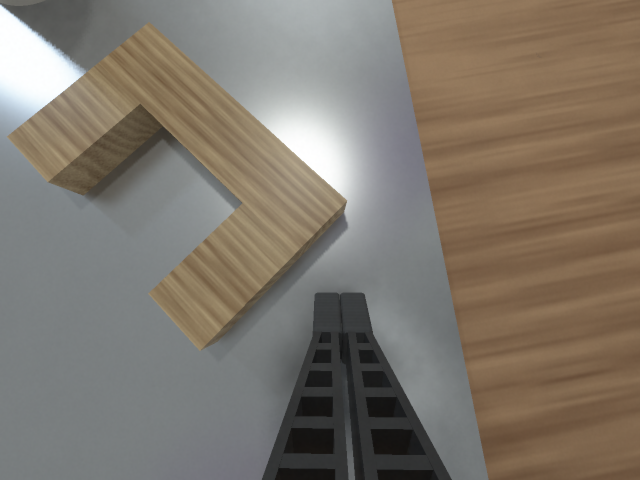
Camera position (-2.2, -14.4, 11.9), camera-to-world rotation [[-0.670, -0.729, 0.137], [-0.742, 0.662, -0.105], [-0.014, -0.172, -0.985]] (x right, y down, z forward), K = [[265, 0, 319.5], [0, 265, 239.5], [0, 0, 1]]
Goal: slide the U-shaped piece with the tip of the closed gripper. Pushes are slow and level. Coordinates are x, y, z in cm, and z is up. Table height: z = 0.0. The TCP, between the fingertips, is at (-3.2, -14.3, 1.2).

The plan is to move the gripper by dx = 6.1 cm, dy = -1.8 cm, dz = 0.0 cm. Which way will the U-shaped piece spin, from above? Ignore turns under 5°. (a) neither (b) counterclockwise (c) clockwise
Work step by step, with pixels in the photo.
The push goes from (339, 308) to (273, 170).
In the photo, it goes mostly up.
The center of mass is at (194, 164). Projected to the push's height, it's at (189, 160).
The push's line passes right of the center of mass.
Pushing up, right of the center of mass, turns it counterclockwise.
Answer: b
